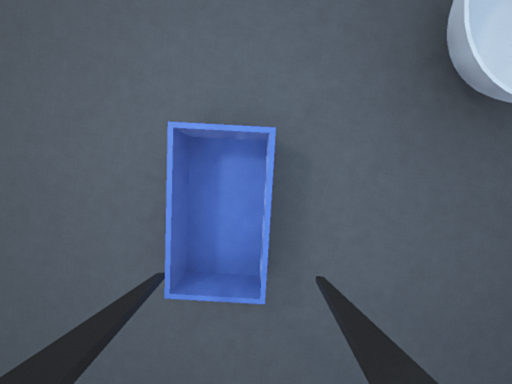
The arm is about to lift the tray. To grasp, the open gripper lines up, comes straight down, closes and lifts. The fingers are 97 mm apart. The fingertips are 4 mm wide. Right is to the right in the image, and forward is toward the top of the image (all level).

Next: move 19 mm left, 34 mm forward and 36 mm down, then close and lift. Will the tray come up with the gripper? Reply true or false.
true

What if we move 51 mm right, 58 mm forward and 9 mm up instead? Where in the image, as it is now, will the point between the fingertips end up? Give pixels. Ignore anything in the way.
(326, 188)

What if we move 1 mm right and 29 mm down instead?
(244, 259)

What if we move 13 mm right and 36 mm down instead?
(259, 255)
